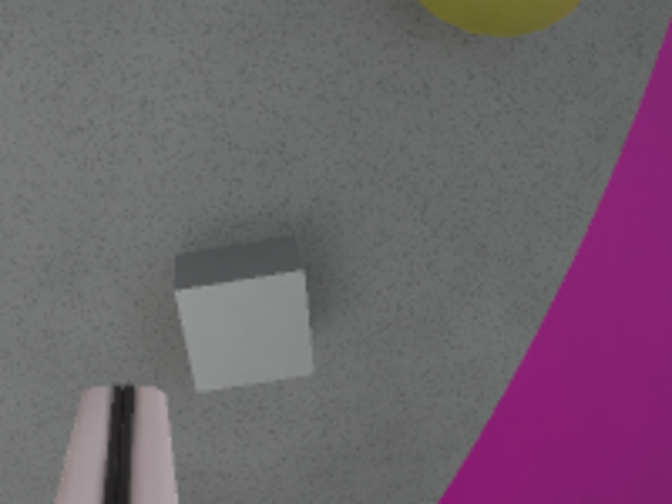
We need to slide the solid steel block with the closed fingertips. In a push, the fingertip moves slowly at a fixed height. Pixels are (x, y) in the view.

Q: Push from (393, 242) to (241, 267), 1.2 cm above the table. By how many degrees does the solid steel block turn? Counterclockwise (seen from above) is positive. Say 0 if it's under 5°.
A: 41
